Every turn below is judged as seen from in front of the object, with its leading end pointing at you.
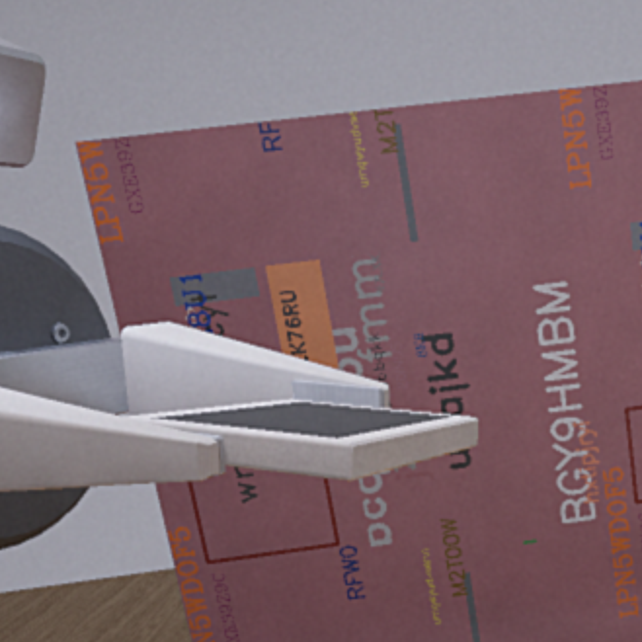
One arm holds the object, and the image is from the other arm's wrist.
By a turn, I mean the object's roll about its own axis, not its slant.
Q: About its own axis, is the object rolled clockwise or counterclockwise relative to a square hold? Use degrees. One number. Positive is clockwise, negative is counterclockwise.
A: 6
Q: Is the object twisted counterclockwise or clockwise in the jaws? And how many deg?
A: clockwise, 6 deg
